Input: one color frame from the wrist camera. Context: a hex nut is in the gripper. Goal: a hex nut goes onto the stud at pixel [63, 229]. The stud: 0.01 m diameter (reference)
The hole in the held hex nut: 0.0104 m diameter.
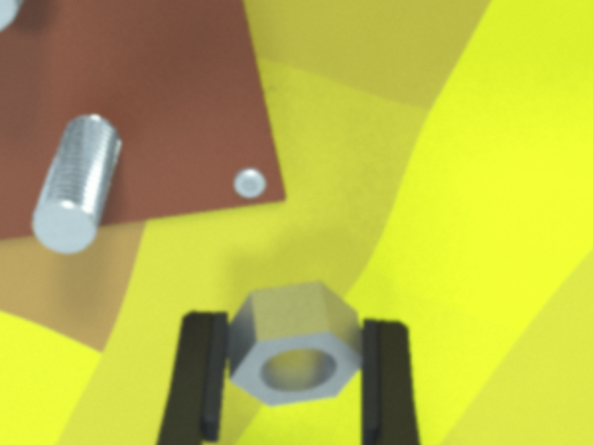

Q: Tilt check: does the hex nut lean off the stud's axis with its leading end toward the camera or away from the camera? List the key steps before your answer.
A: Leading end at [290, 319]
10 mm back along its center line: [299, 380]
If it were straight, that would be at [288, 368]
The difference has a component of 12.1 px away from the camera
At about 5.73 px/mm, that's 12.1 / 5.73 = 2.1 mm
Its back end leans asin(2.1 / 10) = 12° that way, so its leading end points toward the camera
So: Toward

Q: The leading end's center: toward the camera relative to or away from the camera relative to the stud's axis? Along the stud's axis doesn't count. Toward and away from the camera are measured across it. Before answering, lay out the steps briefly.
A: Leading end at [290, 319], stud at [63, 229]
Gap along the axis ≈ 23.4 mm
Pushed straight on, it lands at [294, 222]
Its miss has a component of 49.7 px toward the camera
Scale that way ≈ 5.29 px/mm
Offset = 49.7 / 5.29 = 9.4 mm
So: Toward

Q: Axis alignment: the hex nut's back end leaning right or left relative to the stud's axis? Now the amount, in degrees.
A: Right, 11°
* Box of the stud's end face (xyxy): [32, 203, 94, 254]
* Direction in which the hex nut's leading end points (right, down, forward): [-0.12, -0.79, 0.60]
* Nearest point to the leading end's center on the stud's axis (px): [32, 325]
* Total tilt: 17°
